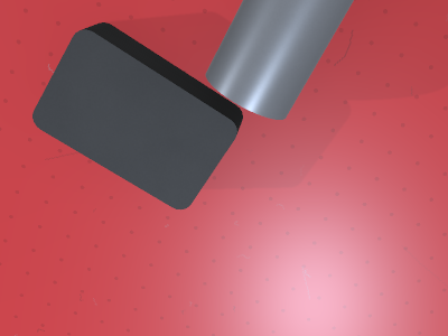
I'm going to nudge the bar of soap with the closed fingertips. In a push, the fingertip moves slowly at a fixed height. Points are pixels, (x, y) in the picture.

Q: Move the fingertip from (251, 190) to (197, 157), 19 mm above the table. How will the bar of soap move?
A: It slides along with almost no turn.
